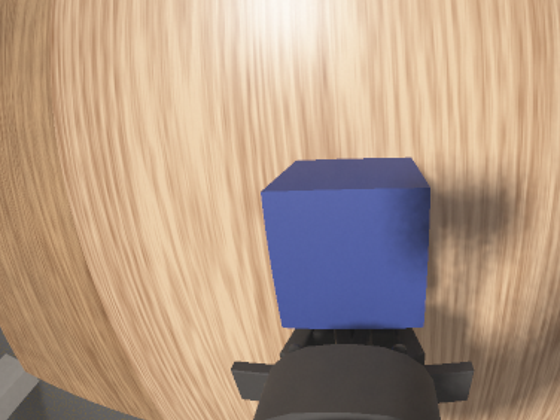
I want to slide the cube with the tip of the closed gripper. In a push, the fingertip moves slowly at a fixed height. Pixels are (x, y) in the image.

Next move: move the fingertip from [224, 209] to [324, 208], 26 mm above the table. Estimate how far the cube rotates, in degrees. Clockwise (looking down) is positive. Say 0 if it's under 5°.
23
